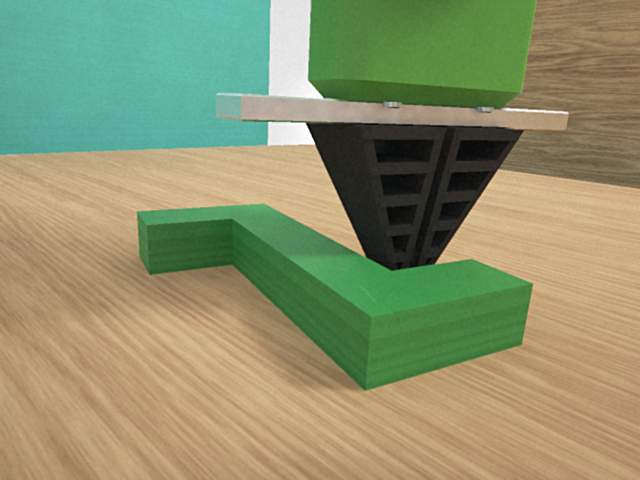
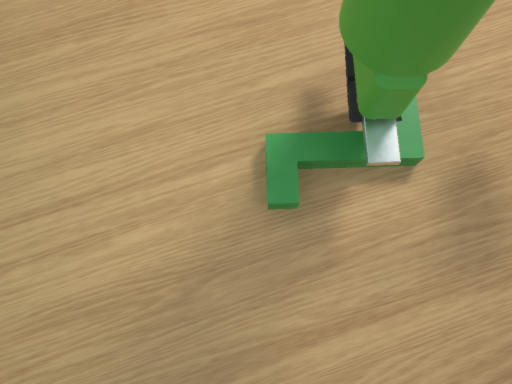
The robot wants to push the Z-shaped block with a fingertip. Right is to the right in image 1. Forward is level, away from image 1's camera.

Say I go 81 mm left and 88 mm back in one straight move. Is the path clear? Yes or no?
No
